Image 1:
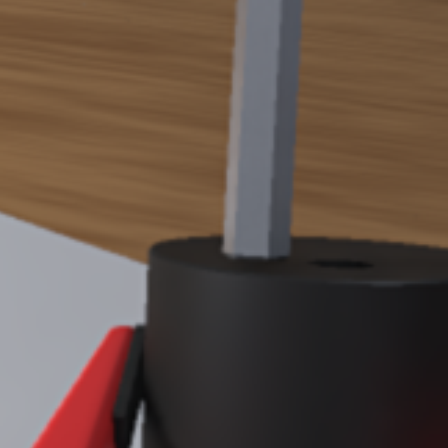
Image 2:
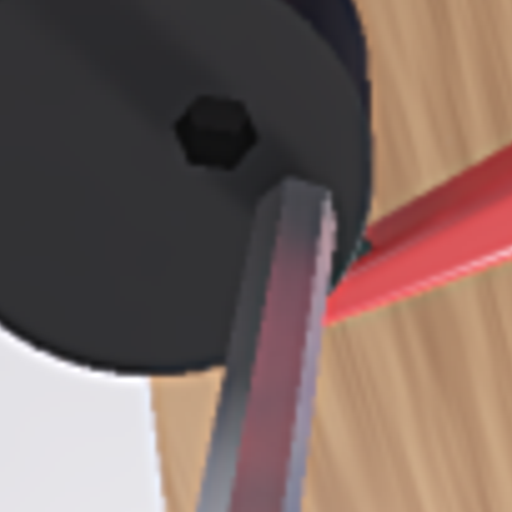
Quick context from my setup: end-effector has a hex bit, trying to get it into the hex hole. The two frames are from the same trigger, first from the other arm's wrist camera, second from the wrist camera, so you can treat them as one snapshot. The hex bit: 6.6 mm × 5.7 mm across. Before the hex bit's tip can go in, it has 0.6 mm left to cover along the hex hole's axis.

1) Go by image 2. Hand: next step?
Swing the hex bit's back end 3° to the right, pivoting on its tip. Twist it 8° anticlockwise, as seen from its back end. Move the hex bit 0.71 cm to the left and 0.60 cm nearer to the camera. Then guide it straight in.
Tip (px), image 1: (255, 258)
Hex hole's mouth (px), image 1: (341, 264)
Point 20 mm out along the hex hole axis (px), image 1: (351, 65)
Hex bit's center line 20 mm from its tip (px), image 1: (266, 54)
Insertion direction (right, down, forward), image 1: [-0.05, 1.00, -0.08]
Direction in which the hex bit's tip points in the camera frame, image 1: [-0.05, 0.99, -0.14]
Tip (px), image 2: (297, 210)
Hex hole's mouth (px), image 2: (215, 132)
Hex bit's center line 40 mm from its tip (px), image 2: (253, 484)
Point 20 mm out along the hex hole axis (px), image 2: (201, 241)
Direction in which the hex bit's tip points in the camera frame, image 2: [0.08, -0.34, 0.94]
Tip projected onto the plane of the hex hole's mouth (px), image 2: (297, 207)
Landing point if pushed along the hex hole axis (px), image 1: (255, 264)
